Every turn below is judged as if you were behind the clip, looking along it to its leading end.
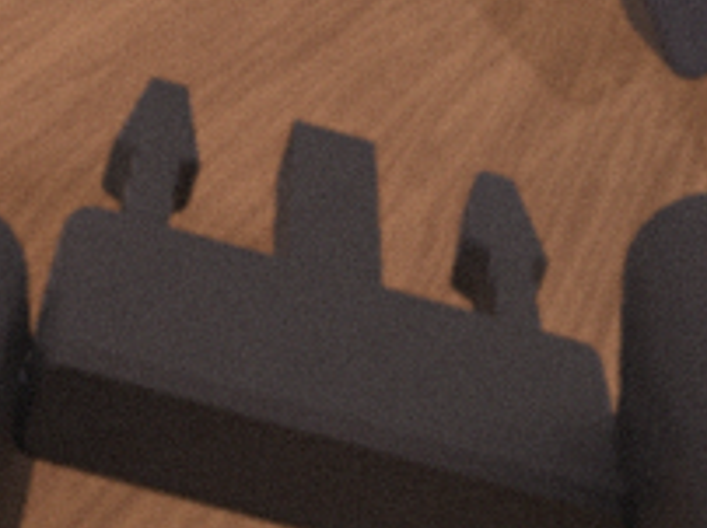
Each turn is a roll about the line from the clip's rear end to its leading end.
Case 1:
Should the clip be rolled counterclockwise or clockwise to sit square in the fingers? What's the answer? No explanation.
Counterclockwise
